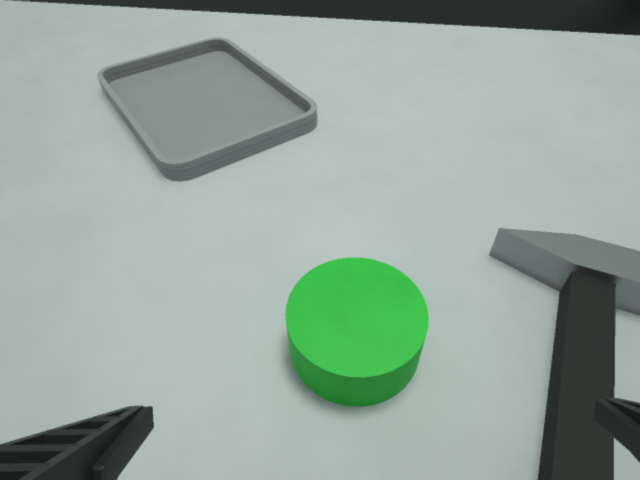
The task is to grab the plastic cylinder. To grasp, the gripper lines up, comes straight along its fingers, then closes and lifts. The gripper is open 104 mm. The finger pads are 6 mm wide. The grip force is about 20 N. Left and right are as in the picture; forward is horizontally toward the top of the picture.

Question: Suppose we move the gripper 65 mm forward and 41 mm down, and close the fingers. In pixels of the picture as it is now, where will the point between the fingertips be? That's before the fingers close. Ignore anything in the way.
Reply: (353, 295)

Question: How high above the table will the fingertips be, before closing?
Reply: 28 mm

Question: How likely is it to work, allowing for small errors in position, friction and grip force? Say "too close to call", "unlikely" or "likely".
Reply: unlikely

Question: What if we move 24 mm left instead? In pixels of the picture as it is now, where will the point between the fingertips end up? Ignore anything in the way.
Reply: (272, 414)

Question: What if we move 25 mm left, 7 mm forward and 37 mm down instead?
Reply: (283, 437)

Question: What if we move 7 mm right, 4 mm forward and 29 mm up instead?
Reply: (414, 329)
